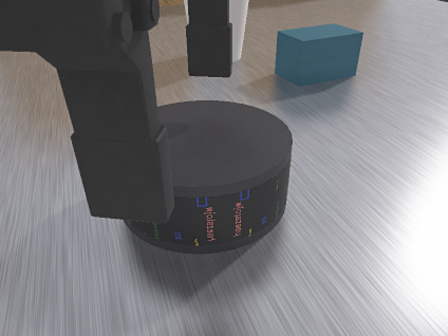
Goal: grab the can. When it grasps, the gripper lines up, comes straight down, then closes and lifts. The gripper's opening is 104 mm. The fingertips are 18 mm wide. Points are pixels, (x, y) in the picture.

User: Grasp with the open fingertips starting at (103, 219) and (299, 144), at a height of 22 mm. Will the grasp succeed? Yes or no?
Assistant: Yes
